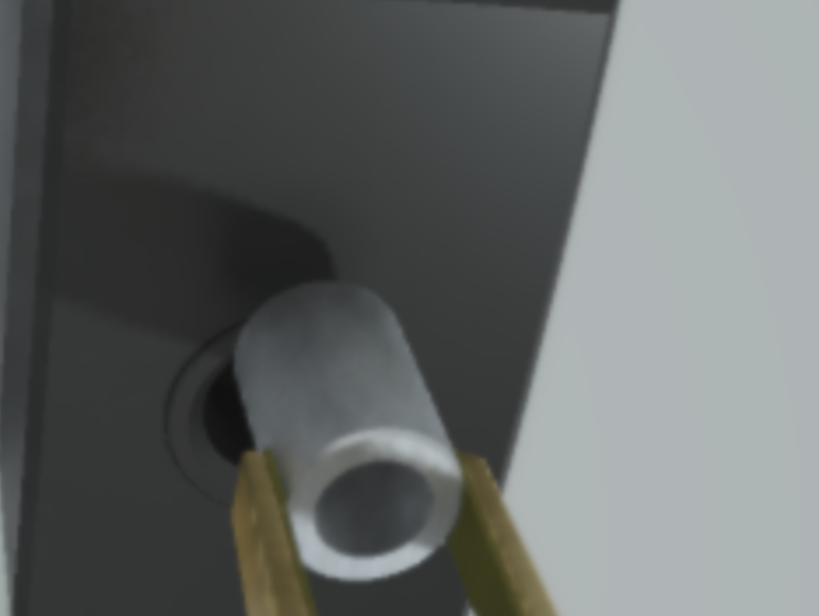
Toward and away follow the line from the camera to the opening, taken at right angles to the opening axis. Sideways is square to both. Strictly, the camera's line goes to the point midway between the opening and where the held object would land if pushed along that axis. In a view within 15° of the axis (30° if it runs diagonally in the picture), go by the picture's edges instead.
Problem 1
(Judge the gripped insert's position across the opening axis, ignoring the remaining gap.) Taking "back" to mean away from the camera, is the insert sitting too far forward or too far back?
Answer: too far forward

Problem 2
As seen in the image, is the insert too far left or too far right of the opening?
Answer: Too far right

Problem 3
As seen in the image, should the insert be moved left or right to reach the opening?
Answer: Left
